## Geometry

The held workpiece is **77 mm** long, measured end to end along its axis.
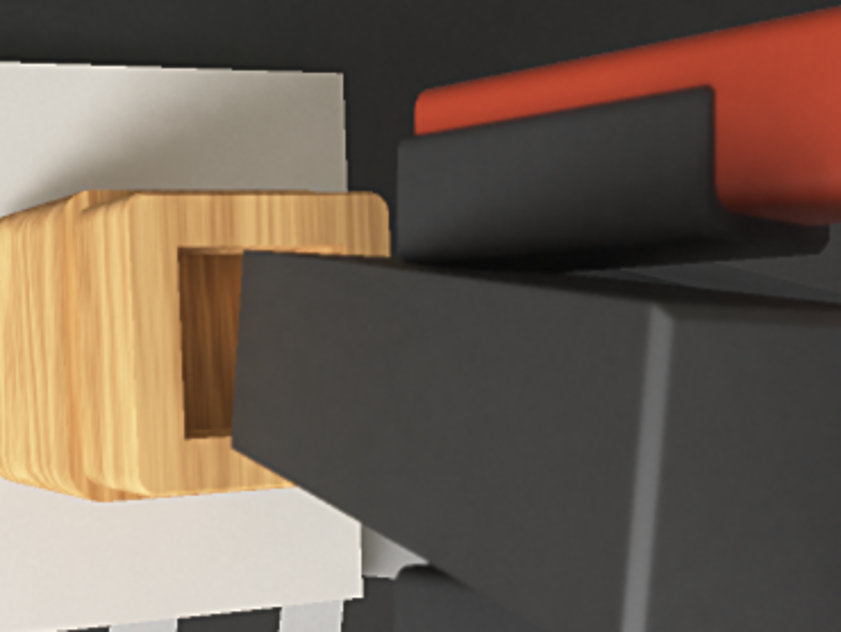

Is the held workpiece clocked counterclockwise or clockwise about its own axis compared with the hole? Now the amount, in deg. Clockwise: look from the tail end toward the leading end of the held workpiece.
clockwise, 4 degrees
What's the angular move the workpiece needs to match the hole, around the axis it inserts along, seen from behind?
4 degrees counterclockwise
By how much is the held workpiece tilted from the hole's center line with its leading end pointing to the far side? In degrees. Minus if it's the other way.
9
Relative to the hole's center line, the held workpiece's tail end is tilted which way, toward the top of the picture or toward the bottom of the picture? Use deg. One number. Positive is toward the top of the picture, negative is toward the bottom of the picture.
-6
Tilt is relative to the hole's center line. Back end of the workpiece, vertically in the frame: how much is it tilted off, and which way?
6°, down
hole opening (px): (267, 339)
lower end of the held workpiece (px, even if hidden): (328, 351)
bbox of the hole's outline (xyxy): [177, 244, 353, 439]
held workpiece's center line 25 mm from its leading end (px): (426, 381)
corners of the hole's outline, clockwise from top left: (177, 246), (346, 244), (353, 428), (184, 439)
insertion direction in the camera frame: [-0.36, 0.01, 0.93]
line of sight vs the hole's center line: 27 degrees
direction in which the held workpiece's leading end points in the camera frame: [-0.21, -0.11, 0.97]
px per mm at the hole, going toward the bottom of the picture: 8.6
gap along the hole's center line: 14.2 mm
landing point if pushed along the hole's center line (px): (267, 352)
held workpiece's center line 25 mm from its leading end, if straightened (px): (464, 349)
